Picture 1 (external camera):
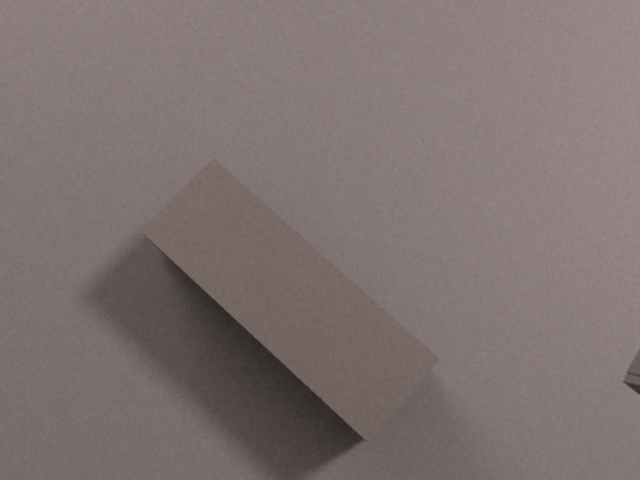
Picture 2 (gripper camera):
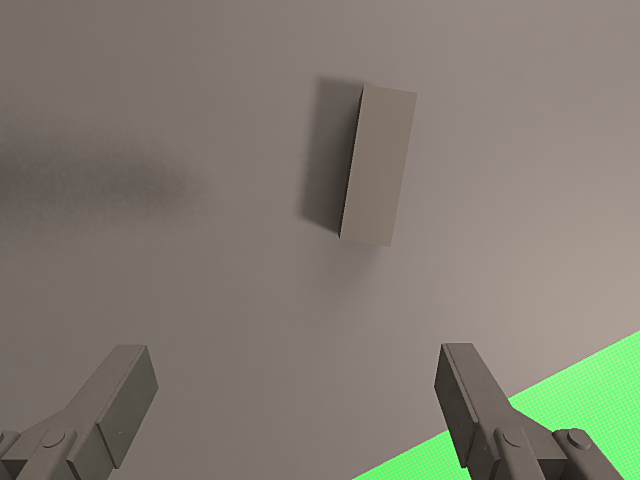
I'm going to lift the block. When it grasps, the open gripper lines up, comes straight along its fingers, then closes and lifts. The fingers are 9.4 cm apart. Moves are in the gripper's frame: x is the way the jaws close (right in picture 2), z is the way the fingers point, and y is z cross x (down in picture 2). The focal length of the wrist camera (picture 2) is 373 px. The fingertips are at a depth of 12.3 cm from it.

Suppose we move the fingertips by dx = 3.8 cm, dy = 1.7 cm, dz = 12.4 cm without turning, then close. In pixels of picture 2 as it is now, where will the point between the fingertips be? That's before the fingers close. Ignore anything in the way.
[367, 241]

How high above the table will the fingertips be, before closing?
2.0 cm

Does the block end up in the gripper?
Yes

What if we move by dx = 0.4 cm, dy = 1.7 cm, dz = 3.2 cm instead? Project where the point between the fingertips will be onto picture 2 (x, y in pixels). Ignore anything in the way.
[310, 339]

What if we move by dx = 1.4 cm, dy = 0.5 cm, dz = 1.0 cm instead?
[335, 354]
